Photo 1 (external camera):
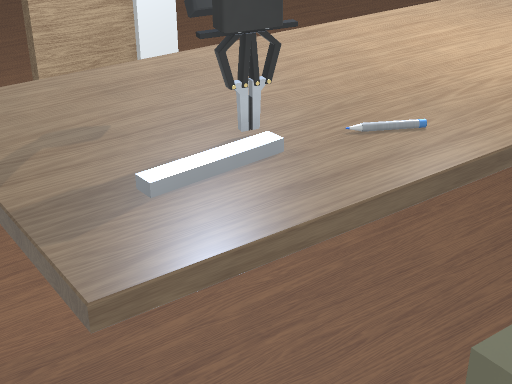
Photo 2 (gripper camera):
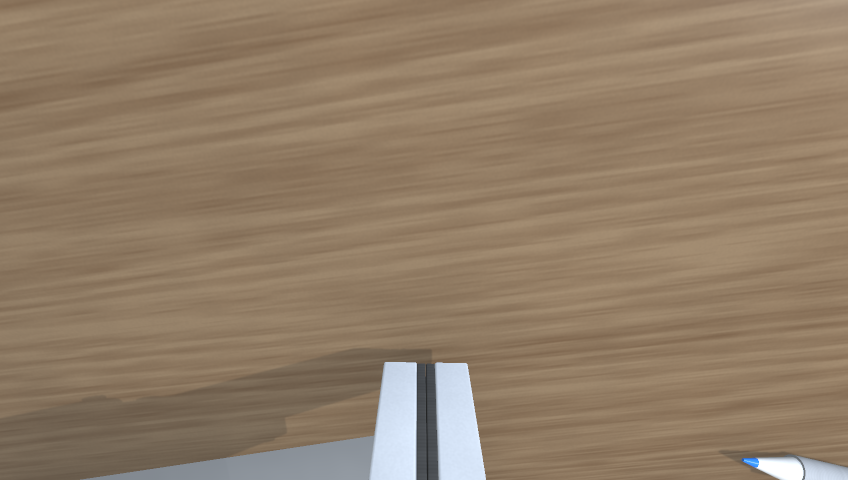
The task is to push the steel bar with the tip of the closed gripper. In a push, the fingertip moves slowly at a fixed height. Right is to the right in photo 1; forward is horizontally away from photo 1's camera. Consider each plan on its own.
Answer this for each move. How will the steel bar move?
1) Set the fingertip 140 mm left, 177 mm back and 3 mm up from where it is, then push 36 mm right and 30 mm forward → It slides along with almost no turn.
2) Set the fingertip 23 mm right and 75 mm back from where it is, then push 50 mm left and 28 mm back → It slides along with almost no turn.
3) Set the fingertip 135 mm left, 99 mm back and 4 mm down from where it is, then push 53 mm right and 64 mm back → It slides, and turns counterclockwise by about 25° (seen from above).
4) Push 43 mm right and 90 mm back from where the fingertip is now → It slides, and turns clockwise by about 35° (seen from above).
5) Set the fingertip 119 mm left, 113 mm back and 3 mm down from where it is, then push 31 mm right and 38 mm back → It slides, and turns counterclockwise by about 15° (seen from above).
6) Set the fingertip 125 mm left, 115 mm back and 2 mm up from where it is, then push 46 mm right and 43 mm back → It slides, and turns counterclockwise by about 25° (seen from above).
